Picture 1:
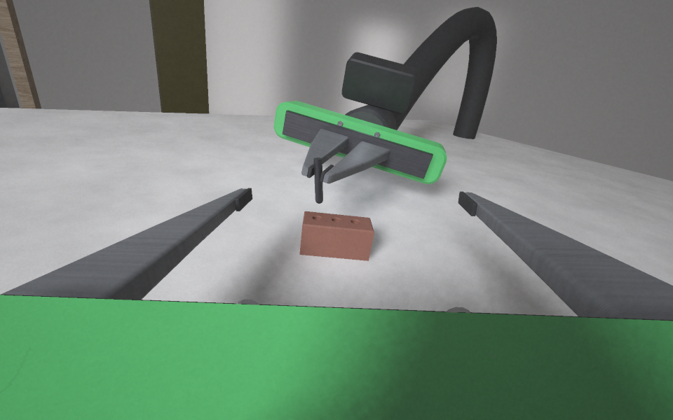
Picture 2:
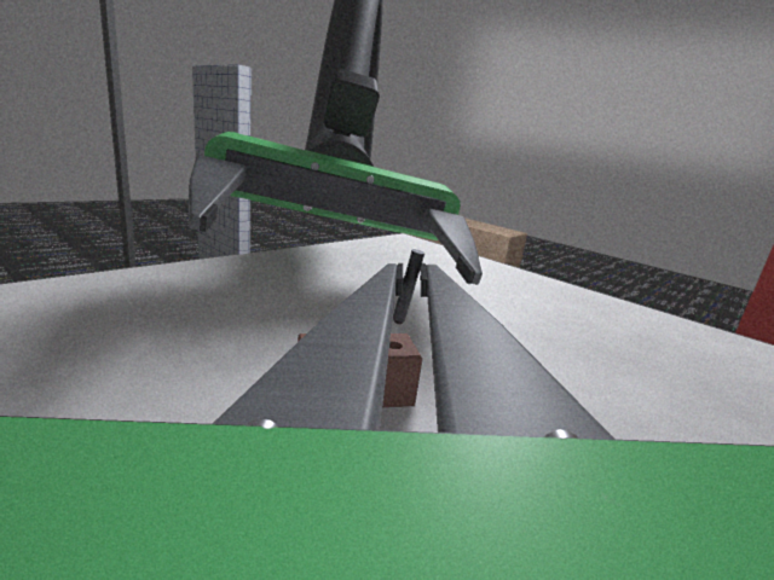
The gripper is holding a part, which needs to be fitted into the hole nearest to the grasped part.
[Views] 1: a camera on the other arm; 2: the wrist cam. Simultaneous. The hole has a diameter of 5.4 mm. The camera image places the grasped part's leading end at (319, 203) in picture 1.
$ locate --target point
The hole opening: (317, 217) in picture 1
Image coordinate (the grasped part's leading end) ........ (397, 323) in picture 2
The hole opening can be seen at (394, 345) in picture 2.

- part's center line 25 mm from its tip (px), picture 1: (318, 163)
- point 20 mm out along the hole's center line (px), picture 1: (320, 187)
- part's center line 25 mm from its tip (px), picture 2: (416, 258)
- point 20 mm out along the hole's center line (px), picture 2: (401, 295)
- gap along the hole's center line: 9.4 mm
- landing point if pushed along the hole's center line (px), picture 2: (394, 346)
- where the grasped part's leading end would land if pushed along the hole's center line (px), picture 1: (317, 217)

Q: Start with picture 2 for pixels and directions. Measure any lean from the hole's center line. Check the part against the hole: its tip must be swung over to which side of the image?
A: Right

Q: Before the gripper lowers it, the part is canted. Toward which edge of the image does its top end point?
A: Right

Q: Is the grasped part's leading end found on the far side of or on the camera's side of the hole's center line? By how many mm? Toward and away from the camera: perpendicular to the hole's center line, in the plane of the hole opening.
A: camera's side, 1.1 mm

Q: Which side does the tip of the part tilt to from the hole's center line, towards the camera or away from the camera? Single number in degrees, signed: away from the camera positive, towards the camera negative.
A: -1
